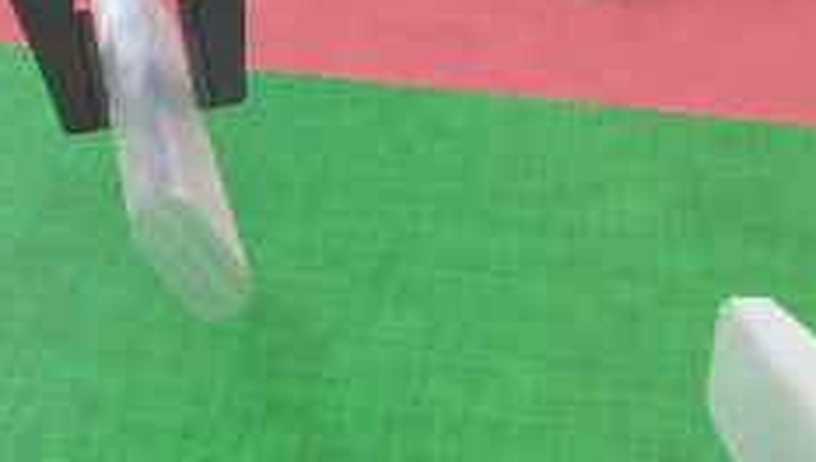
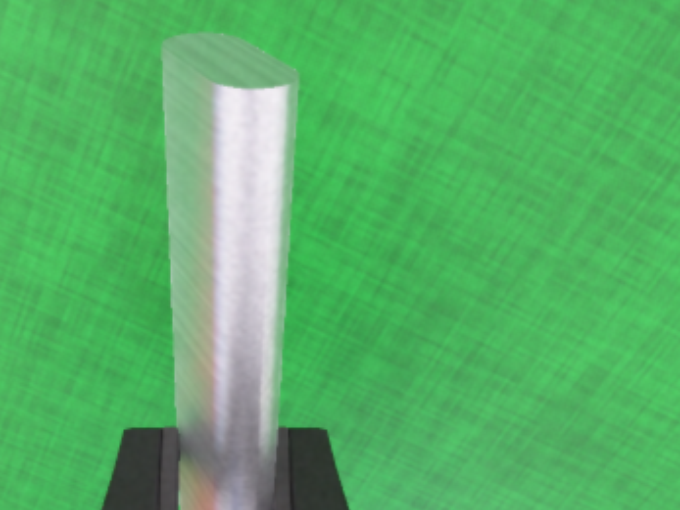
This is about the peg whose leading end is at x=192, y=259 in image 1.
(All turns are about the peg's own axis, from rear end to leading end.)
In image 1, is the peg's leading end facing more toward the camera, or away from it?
Toward
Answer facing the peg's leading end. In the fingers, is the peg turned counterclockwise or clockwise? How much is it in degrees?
Counterclockwise, 25°
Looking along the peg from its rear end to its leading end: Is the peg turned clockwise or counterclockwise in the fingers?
Clockwise
